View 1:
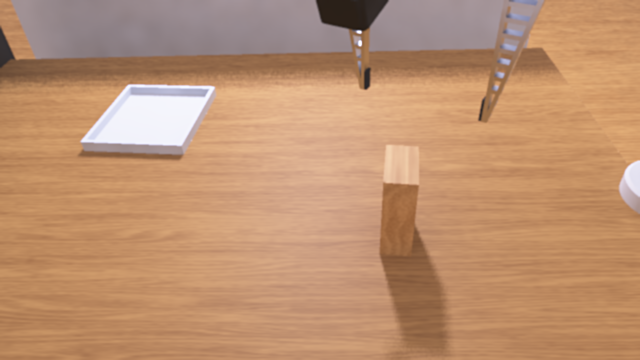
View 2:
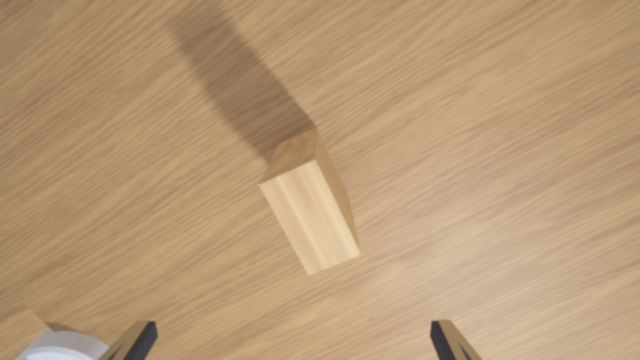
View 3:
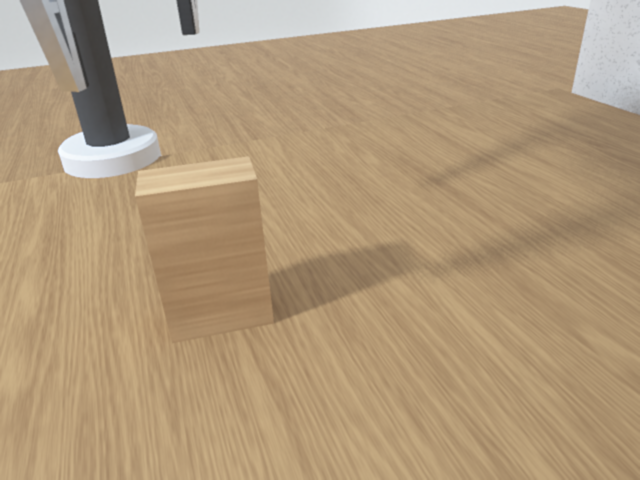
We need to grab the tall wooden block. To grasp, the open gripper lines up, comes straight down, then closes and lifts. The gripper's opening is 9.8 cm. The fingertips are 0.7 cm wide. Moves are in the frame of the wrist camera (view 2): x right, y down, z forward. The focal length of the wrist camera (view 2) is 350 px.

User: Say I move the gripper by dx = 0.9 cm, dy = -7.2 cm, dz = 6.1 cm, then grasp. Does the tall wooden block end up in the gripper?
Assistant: No.
